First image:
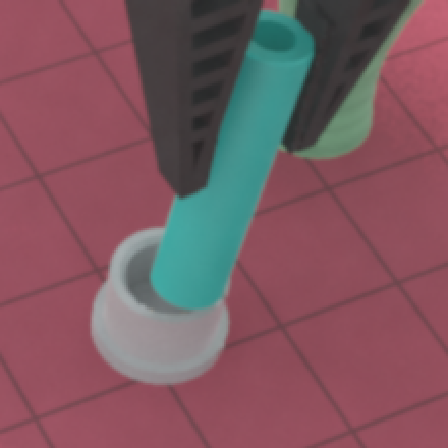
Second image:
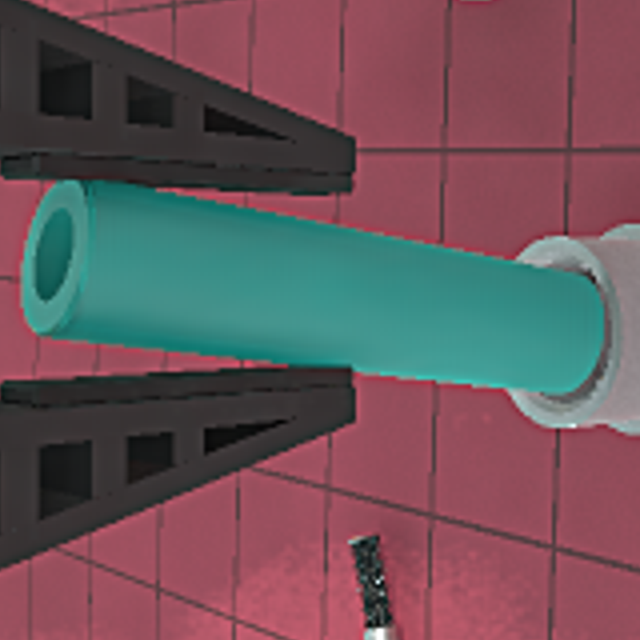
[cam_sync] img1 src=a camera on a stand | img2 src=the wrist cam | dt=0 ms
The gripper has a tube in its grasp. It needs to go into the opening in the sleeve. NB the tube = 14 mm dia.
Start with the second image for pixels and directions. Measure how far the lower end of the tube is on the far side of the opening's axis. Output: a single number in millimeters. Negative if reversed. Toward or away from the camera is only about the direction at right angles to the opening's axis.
-5
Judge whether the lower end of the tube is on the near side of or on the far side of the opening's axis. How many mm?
5 mm to the near side
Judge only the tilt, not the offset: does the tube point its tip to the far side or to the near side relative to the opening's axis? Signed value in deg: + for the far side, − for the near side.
-2
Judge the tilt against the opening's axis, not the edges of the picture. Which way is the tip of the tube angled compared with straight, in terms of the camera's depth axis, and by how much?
Toward the camera, 2°
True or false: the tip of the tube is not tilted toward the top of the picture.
True
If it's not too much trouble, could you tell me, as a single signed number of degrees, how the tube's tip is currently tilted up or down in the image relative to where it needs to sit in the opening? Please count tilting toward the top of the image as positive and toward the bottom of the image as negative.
-9°
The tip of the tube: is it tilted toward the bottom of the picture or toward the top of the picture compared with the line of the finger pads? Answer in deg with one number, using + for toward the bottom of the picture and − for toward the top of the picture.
9
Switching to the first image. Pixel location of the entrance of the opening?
(170, 274)
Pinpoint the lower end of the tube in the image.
(187, 282)
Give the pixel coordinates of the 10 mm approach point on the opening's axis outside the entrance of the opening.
(177, 239)
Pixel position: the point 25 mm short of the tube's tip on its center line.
(223, 178)
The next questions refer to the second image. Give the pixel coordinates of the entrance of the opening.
(555, 332)
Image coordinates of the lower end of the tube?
(564, 333)
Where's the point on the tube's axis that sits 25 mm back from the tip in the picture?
(367, 302)
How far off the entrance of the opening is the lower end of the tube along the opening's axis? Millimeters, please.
3 mm
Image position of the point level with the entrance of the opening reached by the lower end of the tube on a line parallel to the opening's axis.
(585, 332)
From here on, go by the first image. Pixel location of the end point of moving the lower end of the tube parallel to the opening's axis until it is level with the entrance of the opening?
(185, 293)
